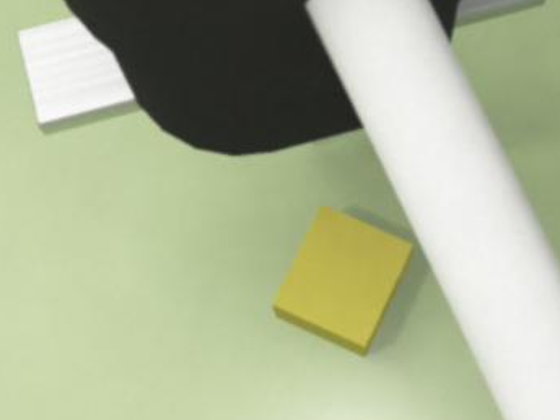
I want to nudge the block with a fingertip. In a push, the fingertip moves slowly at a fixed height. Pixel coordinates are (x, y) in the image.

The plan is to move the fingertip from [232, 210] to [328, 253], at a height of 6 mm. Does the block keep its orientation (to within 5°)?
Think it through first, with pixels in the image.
In the image, it goes mostly right.
The center of mass is at [343, 281].
The push's line passes above the center of mass.
Pushing right, above the center of mass, turns it clockwise.
Answer: No
